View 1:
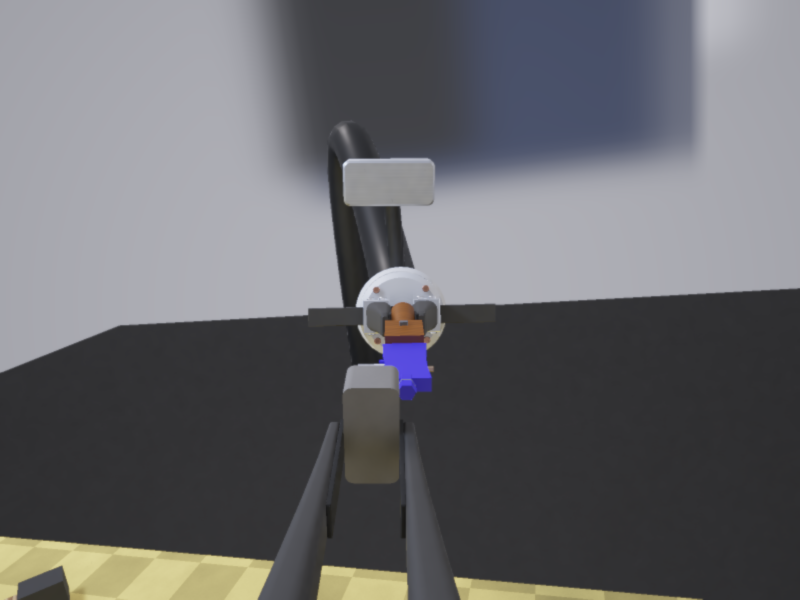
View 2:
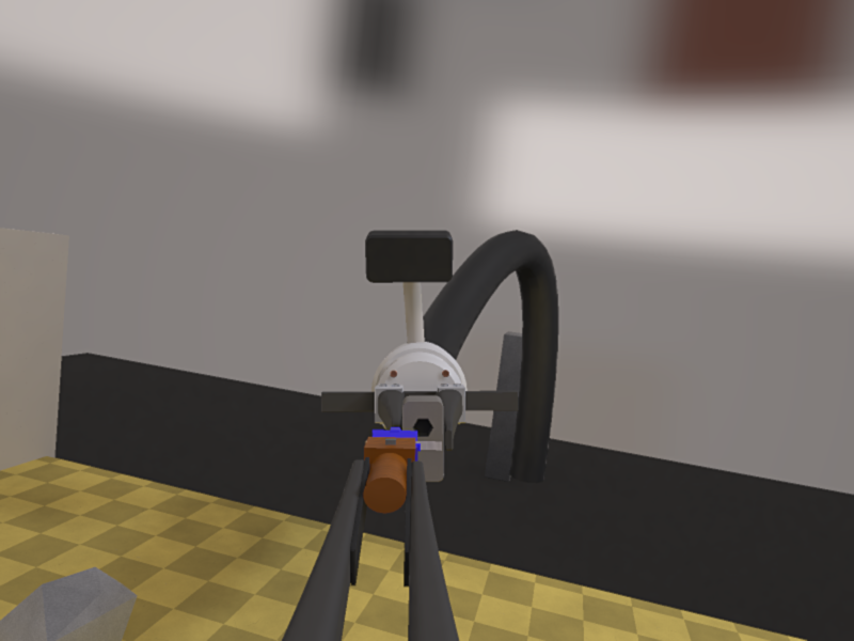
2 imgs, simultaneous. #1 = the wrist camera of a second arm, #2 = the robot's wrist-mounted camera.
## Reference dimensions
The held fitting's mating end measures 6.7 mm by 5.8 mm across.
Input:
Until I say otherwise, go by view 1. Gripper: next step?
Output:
Move the held fitting 11.2 mm left and 1.6 mm toward the camera. Then push it straight in.
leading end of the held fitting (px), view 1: x=406, y=392
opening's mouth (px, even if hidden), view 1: x=373, y=395
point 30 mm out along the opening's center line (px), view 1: x=375, y=357
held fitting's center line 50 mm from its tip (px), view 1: x=404, y=337
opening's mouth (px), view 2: x=423, y=427
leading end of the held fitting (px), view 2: x=395, y=434
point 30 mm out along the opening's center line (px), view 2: x=424, y=442
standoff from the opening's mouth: 5.3 mm
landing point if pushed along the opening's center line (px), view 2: x=395, y=432
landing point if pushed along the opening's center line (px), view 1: x=407, y=400
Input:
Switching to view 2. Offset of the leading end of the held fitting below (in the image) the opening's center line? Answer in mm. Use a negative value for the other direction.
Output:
1.8
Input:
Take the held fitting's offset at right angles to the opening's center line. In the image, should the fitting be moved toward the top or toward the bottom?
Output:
Top
